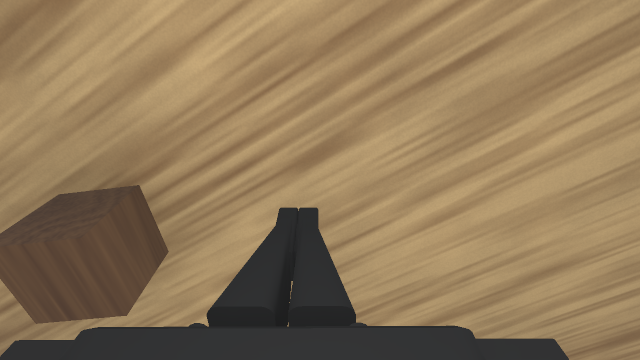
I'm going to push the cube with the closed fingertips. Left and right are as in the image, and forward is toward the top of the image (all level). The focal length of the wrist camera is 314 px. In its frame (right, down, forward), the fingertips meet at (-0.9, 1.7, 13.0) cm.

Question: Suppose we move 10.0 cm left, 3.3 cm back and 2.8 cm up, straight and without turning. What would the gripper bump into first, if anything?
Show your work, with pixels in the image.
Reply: Path of the gripper's tip: (299, 220) to (35, 332)
Height above the table: 1.3 cm to 4.1 cm
After 6.3 cm, a finger hits the cube at (124, 311).
Answer: The cube

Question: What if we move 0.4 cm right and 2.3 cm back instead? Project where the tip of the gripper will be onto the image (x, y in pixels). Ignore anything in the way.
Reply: (310, 264)
